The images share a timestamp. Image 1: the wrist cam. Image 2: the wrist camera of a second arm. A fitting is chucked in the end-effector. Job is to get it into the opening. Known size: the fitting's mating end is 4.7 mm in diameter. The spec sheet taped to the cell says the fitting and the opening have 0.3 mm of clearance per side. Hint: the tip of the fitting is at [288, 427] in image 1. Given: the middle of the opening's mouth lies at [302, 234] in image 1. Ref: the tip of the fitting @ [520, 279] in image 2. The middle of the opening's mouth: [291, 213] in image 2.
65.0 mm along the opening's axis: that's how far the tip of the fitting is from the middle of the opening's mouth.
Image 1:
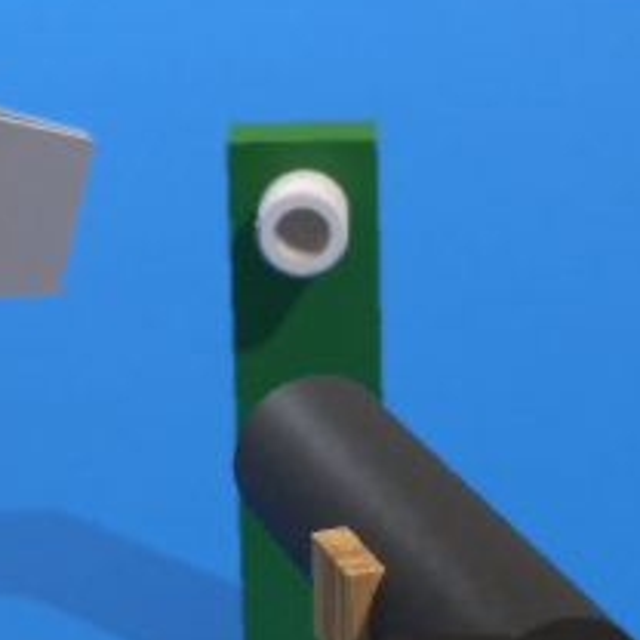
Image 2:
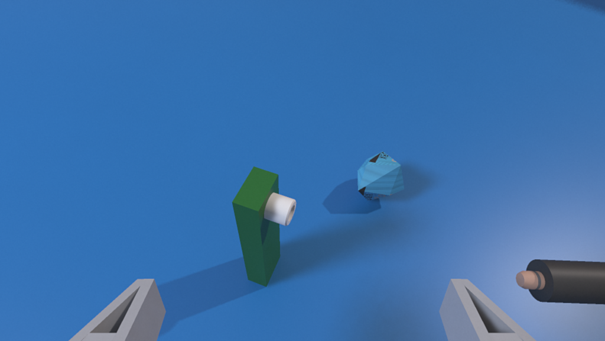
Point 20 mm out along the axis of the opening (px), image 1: [297, 299]
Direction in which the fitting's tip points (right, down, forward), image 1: [-0.47, -0.21, 0.86]
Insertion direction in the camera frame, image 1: [-0.15, -0.22, 0.96]
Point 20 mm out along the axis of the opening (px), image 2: [353, 234]
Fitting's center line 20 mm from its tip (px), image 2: [593, 282]
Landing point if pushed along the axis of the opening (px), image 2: [292, 202]
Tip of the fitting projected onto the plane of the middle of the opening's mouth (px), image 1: [307, 180]
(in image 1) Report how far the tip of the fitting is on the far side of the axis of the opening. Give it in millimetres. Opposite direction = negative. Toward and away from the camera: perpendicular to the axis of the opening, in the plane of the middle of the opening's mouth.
-5
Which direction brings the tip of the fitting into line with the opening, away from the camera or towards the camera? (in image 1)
Away
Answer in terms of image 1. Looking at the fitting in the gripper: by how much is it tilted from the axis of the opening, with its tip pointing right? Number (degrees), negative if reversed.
-19.6
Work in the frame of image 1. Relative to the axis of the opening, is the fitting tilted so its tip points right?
No
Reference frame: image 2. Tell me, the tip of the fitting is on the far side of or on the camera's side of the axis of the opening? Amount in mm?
Camera's side, 4 mm
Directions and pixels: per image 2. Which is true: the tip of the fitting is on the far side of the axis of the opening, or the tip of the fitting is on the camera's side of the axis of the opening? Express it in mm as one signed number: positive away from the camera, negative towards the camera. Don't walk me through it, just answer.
-4
